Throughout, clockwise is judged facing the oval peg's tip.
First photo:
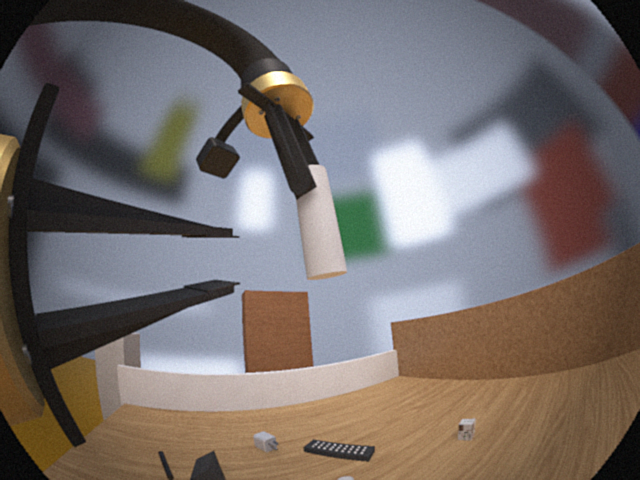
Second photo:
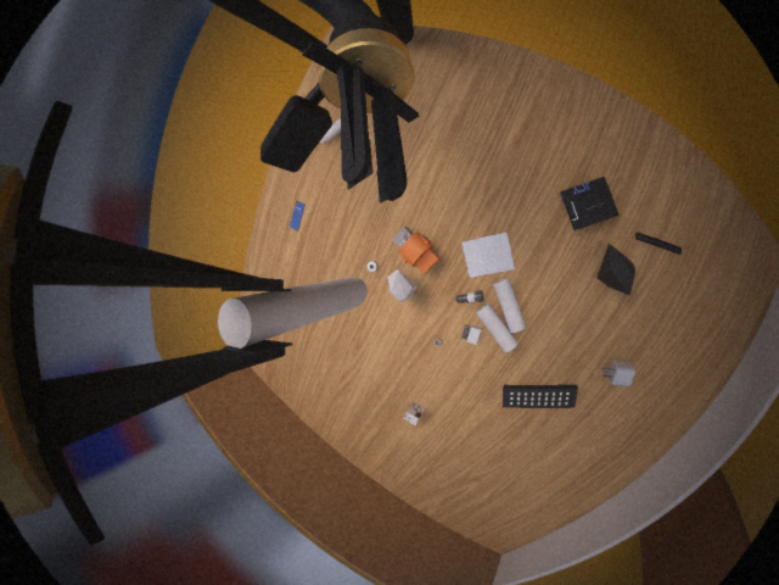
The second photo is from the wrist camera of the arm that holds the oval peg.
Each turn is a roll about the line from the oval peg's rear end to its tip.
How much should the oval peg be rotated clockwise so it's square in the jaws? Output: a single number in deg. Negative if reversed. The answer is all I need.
-21
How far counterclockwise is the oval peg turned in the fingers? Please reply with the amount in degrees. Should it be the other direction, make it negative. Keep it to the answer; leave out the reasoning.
-21
